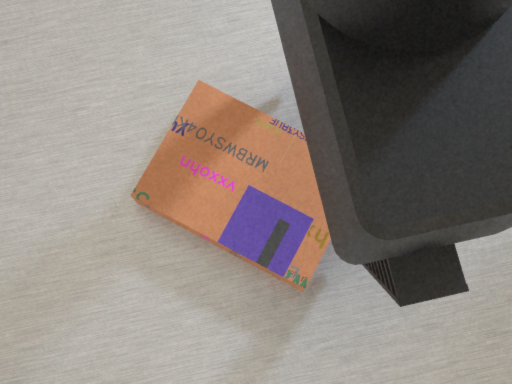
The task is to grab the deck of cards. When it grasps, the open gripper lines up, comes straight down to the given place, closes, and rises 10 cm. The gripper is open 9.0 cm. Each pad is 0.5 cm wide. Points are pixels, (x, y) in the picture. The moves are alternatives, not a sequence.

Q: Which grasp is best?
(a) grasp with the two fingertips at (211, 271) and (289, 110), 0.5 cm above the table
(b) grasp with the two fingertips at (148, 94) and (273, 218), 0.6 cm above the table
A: (a)
